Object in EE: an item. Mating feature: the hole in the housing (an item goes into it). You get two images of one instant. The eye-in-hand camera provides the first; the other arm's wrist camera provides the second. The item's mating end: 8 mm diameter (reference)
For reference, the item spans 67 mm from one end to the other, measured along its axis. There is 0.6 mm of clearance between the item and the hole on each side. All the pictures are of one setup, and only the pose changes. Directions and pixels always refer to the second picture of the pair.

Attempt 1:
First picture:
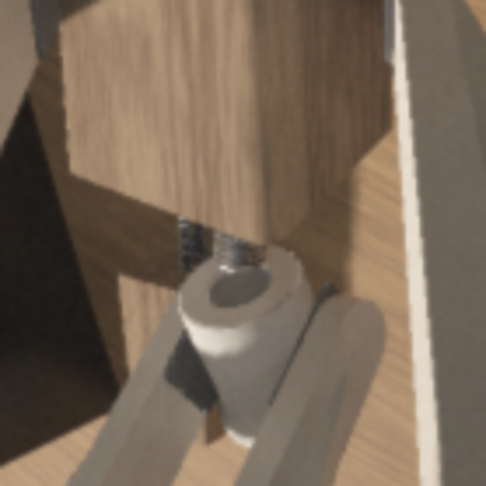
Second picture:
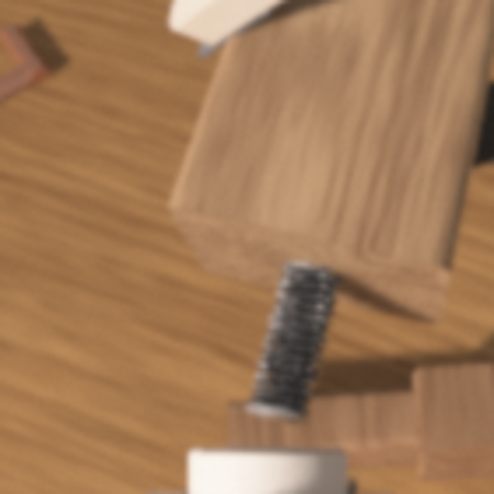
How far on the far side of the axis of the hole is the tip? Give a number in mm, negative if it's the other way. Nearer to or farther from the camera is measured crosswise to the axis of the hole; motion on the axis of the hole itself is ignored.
2
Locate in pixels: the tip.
(276, 417)
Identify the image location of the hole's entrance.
(267, 449)

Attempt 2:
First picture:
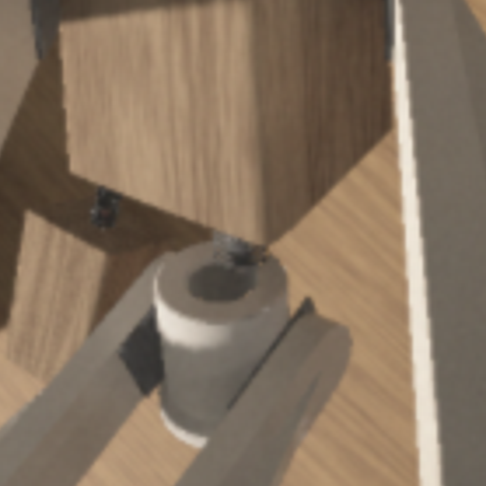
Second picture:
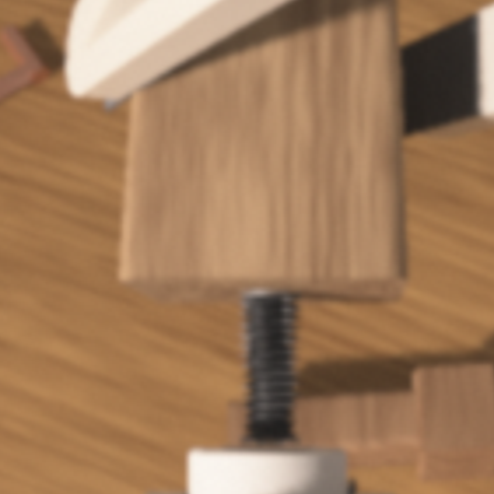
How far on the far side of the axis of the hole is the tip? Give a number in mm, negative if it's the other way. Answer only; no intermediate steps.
5
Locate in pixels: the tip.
(270, 443)
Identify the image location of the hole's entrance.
(267, 449)

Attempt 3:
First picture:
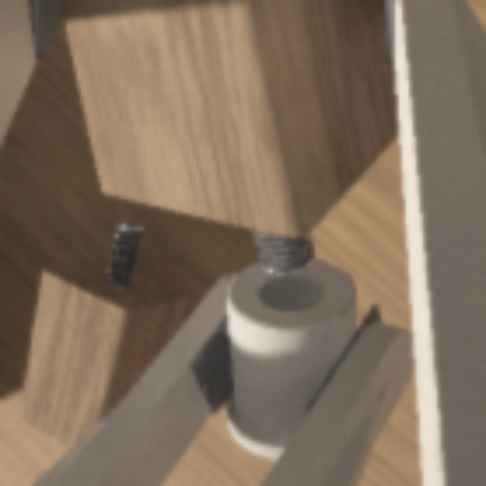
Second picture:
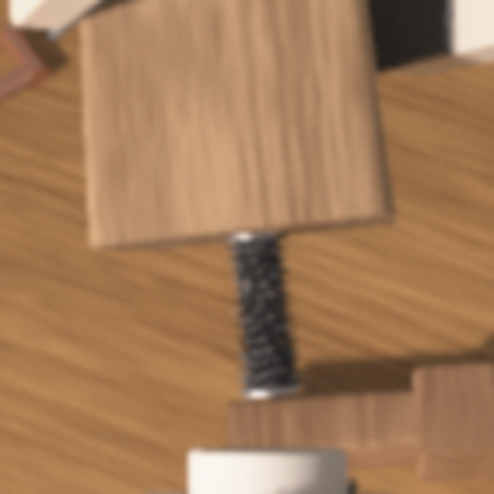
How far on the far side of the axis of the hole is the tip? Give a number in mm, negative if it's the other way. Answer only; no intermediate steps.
-2
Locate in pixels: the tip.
(272, 392)
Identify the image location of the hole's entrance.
(267, 449)

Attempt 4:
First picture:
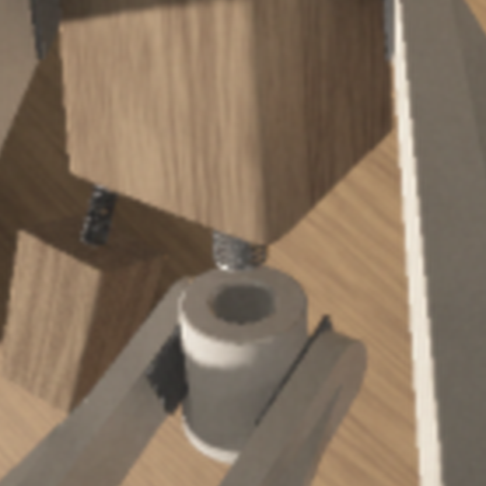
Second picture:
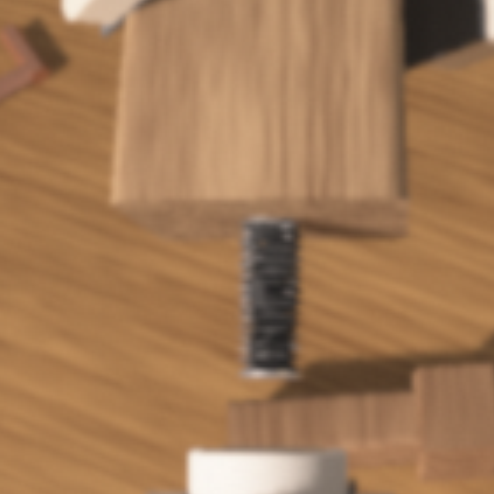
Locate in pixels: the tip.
(270, 377)
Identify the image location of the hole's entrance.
(267, 449)
